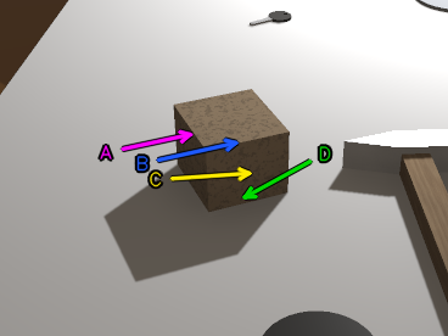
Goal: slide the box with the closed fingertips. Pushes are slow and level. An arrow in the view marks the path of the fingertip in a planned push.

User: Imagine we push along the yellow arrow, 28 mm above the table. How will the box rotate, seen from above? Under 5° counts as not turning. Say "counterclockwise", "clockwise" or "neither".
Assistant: counterclockwise
